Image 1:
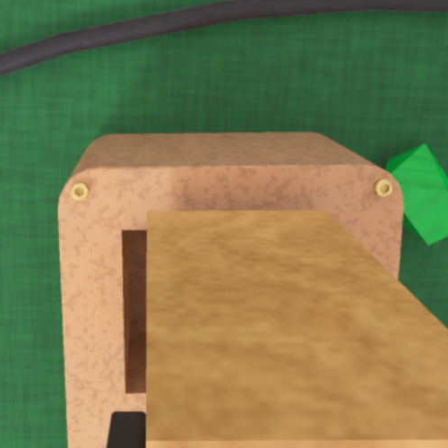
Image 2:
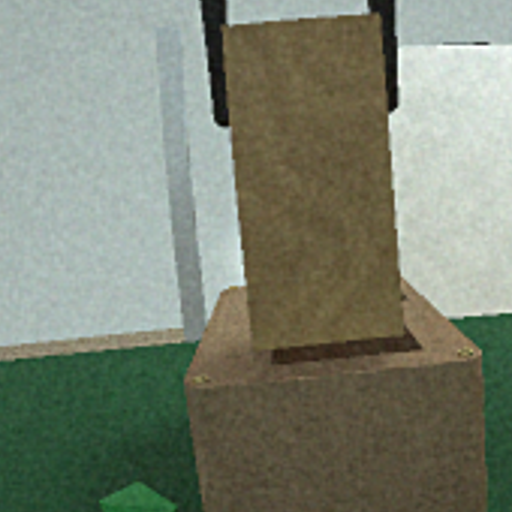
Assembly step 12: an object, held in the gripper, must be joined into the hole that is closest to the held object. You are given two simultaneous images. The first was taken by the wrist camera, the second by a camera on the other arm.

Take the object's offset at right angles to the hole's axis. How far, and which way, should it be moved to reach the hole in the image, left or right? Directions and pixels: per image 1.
6.7 mm left
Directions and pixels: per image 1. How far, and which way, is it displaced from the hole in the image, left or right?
6.7 mm right
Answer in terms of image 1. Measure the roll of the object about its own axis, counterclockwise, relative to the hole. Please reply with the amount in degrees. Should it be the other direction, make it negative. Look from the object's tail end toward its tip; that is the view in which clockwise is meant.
-1
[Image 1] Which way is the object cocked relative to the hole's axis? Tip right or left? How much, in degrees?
0°
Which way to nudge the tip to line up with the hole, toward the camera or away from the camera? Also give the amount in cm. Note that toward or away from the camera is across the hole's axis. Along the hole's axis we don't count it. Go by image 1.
Away, 0.57 cm
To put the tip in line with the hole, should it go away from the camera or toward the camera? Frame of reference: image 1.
Away
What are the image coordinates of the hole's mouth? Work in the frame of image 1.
(210, 313)
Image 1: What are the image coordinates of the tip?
(234, 295)
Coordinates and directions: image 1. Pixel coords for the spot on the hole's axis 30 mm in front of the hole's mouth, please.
(223, 373)
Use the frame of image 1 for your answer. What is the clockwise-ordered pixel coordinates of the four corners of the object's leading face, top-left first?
(146, 210), (327, 210), (317, 374), (147, 375)
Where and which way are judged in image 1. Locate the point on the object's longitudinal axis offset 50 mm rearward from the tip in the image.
(274, 414)
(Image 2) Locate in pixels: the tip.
(325, 327)
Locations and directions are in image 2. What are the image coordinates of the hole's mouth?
(341, 340)
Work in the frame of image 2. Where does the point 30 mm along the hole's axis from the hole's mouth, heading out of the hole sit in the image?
(333, 243)
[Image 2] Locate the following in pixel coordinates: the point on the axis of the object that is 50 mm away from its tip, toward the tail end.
(309, 158)
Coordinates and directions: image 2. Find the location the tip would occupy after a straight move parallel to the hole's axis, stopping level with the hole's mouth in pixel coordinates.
(327, 347)
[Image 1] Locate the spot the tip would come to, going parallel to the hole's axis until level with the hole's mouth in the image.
(231, 285)
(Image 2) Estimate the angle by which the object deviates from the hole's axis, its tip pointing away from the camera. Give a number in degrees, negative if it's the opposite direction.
0
